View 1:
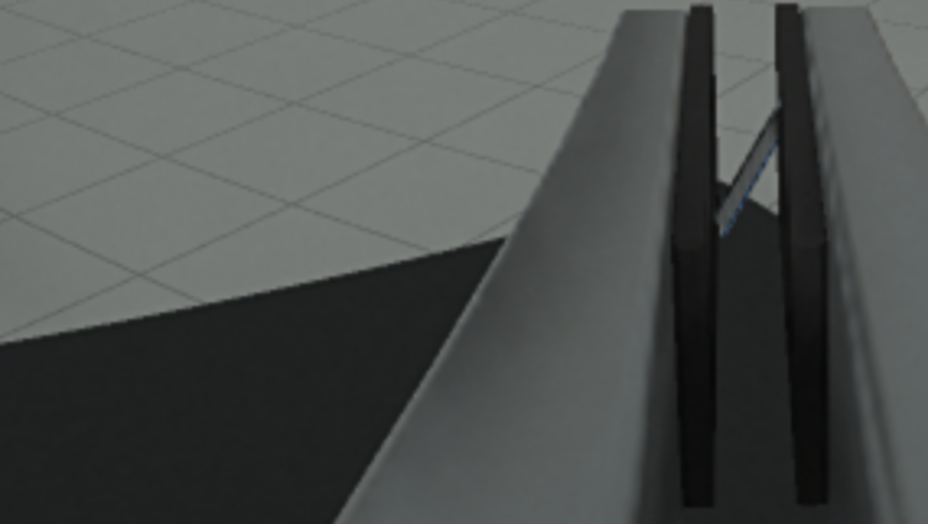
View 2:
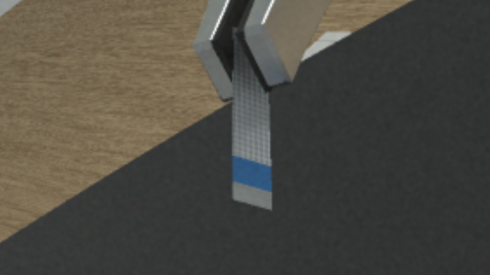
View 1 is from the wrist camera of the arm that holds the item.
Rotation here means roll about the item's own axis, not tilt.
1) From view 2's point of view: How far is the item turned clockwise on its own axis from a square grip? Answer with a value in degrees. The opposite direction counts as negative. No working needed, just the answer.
-30

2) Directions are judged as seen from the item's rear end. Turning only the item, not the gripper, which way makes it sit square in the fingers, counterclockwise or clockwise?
Counterclockwise

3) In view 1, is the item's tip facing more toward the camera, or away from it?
Away

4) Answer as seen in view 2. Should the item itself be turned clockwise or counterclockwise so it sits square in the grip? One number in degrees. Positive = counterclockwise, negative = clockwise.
-30
